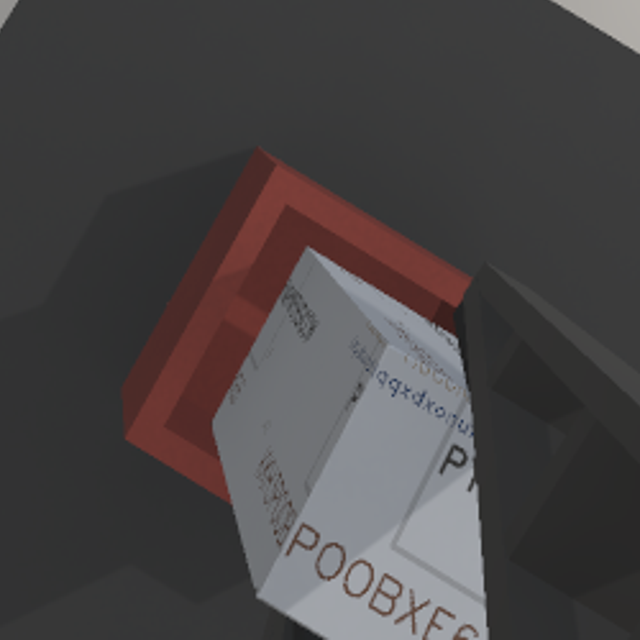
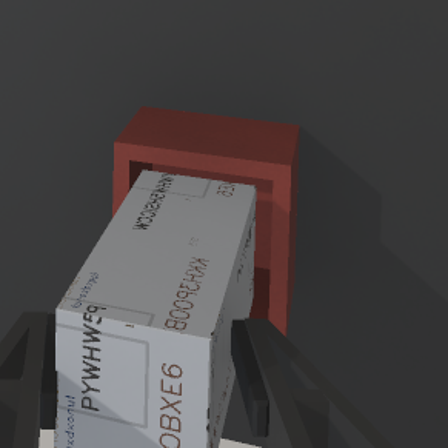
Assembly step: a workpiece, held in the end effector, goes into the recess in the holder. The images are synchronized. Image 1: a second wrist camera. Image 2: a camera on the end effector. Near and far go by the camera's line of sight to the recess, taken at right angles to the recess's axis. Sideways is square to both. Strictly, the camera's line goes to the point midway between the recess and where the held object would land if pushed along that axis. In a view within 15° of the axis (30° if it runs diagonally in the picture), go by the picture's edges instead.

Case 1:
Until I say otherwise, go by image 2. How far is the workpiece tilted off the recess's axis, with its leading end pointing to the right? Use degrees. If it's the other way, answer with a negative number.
0
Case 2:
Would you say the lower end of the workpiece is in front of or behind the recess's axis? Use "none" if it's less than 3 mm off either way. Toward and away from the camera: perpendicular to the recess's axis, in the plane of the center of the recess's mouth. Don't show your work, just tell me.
none
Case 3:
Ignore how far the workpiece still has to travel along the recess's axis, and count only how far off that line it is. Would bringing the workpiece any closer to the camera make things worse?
Yes
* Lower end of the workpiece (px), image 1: x=339, y=382
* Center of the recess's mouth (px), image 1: x=327, y=375
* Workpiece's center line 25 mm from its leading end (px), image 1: x=379, y=445
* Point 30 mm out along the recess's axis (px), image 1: x=375, y=453
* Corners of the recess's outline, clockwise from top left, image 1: x=286, y=203, x=485, y=325, x=371, y=554, x=163, y=426
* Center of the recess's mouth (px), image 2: x=197, y=240
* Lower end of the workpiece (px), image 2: x=197, y=233
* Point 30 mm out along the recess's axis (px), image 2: x=163, y=327
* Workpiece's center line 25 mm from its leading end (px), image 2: x=169, y=302
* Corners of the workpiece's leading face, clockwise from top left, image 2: x=143, y=169, x=256, y=185, x=253, y=298, x=140, y=278
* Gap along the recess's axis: 0.2 mm
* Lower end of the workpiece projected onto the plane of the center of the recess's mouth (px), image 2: x=197, y=232
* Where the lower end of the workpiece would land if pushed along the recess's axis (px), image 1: x=339, y=381
